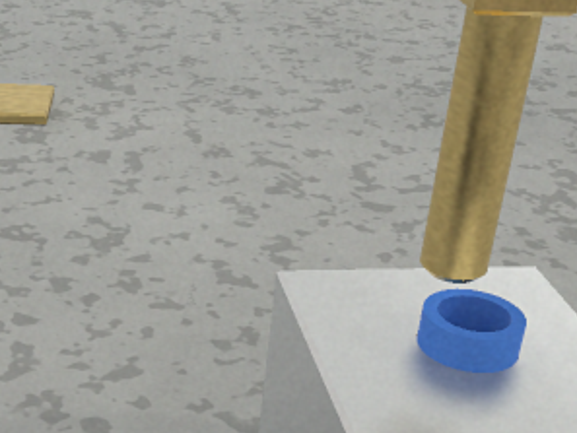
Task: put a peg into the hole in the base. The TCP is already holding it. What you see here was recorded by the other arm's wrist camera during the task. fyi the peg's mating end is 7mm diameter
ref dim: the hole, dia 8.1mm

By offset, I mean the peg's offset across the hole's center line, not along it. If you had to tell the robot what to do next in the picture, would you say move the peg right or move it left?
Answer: I'd say move it right.

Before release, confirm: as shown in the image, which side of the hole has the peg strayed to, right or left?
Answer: Left

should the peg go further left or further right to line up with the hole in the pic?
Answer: further right

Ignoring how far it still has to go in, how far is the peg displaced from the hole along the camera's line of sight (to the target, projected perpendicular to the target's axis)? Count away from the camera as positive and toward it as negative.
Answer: -5.3 mm
